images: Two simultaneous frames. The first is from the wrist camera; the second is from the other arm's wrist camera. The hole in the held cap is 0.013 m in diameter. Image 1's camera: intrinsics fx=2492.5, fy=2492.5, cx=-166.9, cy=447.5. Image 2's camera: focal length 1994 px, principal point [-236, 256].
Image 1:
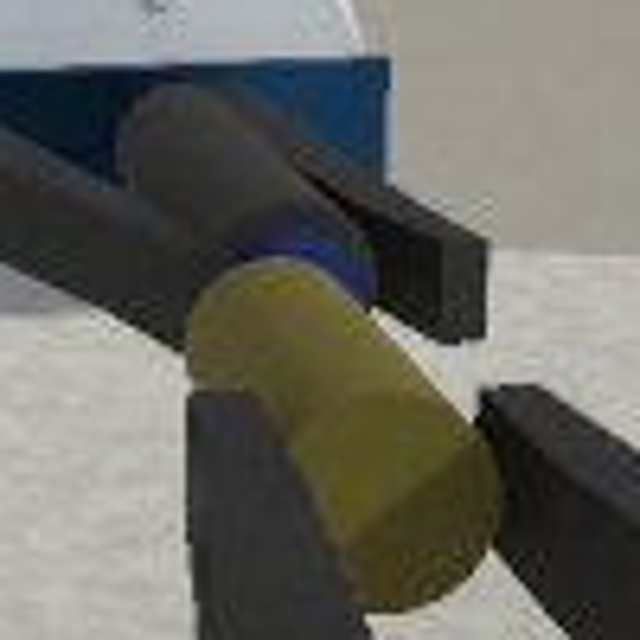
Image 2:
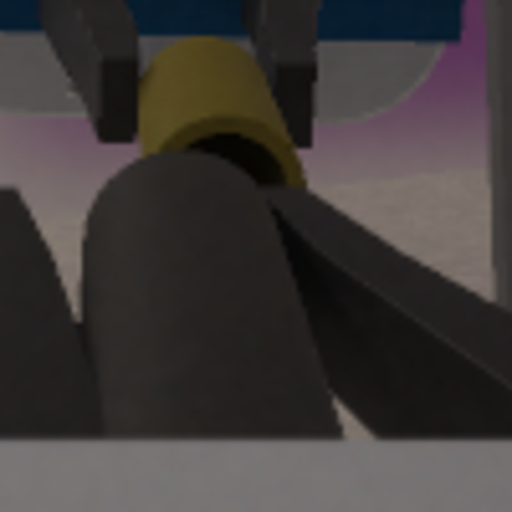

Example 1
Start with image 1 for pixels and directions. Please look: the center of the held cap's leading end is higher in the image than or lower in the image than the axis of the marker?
lower
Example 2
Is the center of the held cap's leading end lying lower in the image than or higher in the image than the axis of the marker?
lower
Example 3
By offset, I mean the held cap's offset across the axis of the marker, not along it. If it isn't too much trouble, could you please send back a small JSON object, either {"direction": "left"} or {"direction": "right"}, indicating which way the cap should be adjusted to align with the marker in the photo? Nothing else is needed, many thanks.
{"direction": "right"}
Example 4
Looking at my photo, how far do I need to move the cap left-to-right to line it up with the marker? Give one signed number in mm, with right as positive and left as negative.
+5.4 mm
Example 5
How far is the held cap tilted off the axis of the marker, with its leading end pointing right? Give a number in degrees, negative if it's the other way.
0
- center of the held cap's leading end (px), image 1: [272, 344]
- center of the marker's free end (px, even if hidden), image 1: [317, 317]
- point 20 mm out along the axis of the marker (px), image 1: [355, 363]
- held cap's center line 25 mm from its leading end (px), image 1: [317, 408]
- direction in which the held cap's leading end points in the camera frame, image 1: [0.02, -0.25, 0.97]
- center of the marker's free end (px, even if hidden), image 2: [173, 201]
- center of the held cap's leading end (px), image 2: [224, 194]
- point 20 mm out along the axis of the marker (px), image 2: [168, 159]
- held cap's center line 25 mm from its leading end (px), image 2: [213, 145]
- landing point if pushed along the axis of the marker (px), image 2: [228, 212]
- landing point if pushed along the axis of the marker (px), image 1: [260, 327]
